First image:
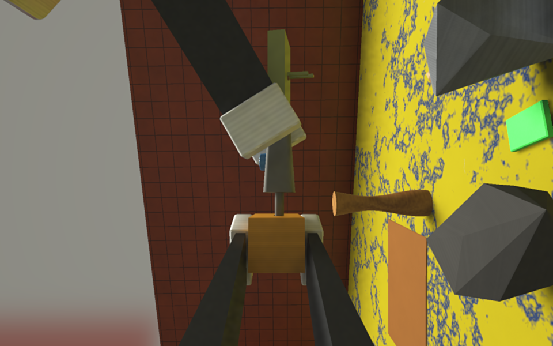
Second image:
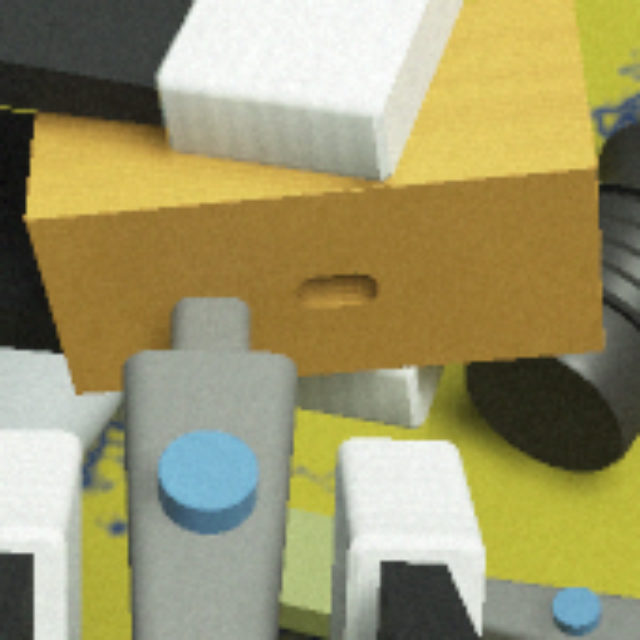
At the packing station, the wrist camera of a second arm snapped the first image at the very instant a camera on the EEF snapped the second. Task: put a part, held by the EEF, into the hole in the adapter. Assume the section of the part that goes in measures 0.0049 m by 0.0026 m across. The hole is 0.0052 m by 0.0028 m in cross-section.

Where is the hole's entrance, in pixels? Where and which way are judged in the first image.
(277, 215)

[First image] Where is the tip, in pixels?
(279, 215)

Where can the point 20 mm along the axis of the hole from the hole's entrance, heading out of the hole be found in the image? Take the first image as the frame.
(277, 157)

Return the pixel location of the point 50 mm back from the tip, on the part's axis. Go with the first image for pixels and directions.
(279, 65)

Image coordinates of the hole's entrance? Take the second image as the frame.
(337, 290)

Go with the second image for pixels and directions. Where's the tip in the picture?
(211, 310)

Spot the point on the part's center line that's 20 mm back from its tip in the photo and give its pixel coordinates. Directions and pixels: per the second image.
(206, 570)

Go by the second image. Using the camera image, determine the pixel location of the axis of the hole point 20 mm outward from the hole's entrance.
(345, 552)

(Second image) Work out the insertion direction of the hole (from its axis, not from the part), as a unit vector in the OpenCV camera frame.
[0.02, -0.72, 0.70]

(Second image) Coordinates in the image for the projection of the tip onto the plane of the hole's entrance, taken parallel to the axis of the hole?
(211, 308)

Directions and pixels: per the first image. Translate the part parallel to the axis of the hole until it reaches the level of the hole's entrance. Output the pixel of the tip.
(279, 216)

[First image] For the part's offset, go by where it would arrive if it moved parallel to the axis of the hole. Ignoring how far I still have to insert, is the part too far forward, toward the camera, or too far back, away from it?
It's too far forward.

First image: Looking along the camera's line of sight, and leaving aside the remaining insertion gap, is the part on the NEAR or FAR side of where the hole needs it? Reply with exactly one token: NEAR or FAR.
NEAR

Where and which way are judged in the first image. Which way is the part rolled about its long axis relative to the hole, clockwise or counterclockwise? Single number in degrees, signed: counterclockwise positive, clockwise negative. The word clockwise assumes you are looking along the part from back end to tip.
-9

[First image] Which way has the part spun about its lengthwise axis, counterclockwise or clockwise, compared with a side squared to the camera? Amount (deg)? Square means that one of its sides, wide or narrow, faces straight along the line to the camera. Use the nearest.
Can't tell exactly from this view: somewhere between 27 deg clockwise and 4 deg counterclockwise. A closer look or another angle would help.

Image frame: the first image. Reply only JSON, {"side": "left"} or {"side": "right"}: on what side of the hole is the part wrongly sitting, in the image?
{"side": "right"}

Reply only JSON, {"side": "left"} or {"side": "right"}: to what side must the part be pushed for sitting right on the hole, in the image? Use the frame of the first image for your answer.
{"side": "left"}

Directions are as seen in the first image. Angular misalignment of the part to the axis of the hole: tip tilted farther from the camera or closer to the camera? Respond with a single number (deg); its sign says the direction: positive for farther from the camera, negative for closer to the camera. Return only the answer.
0

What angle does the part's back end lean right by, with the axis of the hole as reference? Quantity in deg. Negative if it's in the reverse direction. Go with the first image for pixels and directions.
0

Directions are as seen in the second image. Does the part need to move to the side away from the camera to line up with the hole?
No

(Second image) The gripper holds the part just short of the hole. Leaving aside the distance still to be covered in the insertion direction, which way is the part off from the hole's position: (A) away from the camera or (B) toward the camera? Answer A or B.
A
